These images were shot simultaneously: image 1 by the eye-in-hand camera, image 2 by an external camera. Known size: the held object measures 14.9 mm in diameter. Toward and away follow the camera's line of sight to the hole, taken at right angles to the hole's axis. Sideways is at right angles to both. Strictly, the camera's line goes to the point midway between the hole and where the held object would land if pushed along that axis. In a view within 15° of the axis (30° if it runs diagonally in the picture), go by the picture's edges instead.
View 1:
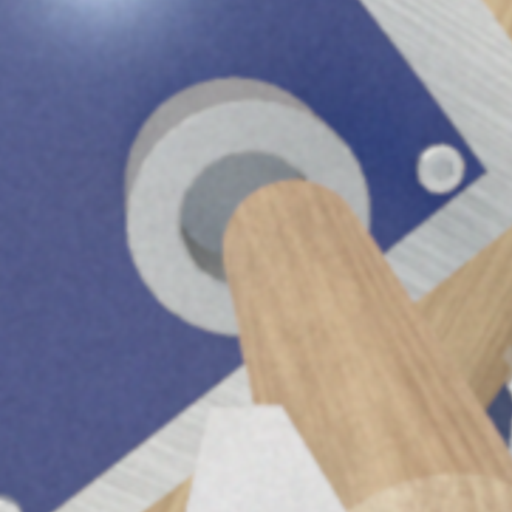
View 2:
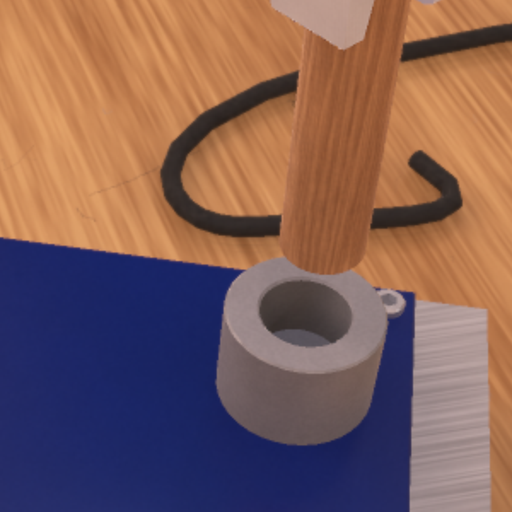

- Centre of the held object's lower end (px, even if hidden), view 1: (291, 243)
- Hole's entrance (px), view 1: (250, 222)
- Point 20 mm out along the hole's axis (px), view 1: (275, 277)
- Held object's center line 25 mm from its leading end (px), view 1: (328, 332)
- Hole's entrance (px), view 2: (306, 311)
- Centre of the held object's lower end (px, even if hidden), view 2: (321, 250)
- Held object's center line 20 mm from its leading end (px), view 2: (334, 163)
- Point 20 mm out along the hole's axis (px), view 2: (320, 227)
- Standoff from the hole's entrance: 1.21 cm
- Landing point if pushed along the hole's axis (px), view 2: (313, 300)
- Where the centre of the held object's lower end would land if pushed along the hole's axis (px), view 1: (274, 213)
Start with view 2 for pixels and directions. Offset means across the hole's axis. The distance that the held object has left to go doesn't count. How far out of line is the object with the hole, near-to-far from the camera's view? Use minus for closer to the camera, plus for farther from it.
+2.9 mm
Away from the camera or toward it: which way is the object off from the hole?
away
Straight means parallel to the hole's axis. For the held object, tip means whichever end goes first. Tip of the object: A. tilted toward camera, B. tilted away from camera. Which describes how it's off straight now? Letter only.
B
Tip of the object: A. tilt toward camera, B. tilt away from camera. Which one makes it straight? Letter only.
A
